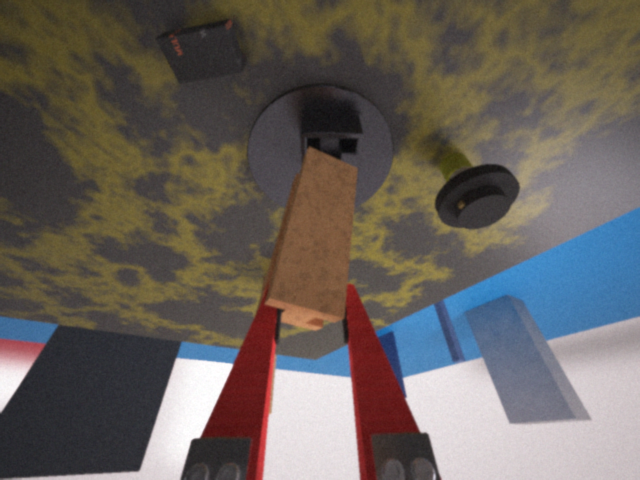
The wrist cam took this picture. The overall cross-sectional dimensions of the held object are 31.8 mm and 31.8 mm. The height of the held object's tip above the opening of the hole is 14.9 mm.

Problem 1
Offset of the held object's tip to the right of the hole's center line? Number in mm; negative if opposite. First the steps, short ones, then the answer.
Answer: Tip at (323, 175), hole at (330, 161)
Gap along the axis ≈ 14.9 mm
Pushed straight in, it lands at (322, 162)
Its miss has a component of 8.1 px to the left
Scale that way ≈ 1.48 px/mm
Offset = 8.1 / 1.48 = 5.5 mm
=> -5.5

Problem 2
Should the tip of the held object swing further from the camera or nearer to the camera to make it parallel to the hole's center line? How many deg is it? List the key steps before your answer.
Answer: Tip at (323, 175)
50 mm back along its center line: (310, 241)
If it were straight, that would be at (326, 234)
The difference has a component of 6.7 px further from the camera
At about 1.24 px/mm, that's 6.7 / 1.24 = 5.4 mm
Its back end leans asin(5.4 / 50) = 6° that way, so its tip points nearer to the camera
=> further, 6°

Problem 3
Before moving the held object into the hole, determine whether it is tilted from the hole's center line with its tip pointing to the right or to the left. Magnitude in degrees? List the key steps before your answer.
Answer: Tip at (323, 175)
50 mm back along its center line: (310, 241)
If it were straight, that would be at (326, 234)
The difference has a component of 16.3 px to the left
At about 1.92 px/mm, that's 16.3 / 1.92 = 8.5 mm
Its back end leans asin(8.5 / 50) = 10° that way, so its tip points to the right
=> right, 10°

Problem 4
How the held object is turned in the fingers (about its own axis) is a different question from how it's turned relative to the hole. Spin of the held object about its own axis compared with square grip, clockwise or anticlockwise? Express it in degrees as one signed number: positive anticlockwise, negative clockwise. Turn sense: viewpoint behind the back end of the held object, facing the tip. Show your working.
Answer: Across its tip, its midline runs from (300, 165) to (345, 184)
Square in the fingers, that would run from (298, 172) to (348, 178)
So it's rolled about 21° clockwise
=> -21

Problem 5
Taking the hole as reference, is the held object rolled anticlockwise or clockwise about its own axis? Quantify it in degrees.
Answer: clockwise, 22°

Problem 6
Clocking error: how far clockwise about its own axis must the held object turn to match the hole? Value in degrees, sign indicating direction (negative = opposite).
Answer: -22

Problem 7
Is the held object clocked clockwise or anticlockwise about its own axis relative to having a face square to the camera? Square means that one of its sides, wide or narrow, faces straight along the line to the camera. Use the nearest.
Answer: clockwise

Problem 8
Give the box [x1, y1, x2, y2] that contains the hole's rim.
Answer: [306, 138, 357, 181]

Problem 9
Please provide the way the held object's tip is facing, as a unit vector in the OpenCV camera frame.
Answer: [0.14, -0.83, 0.53]

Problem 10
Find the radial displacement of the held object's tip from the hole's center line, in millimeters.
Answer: 5.5 mm
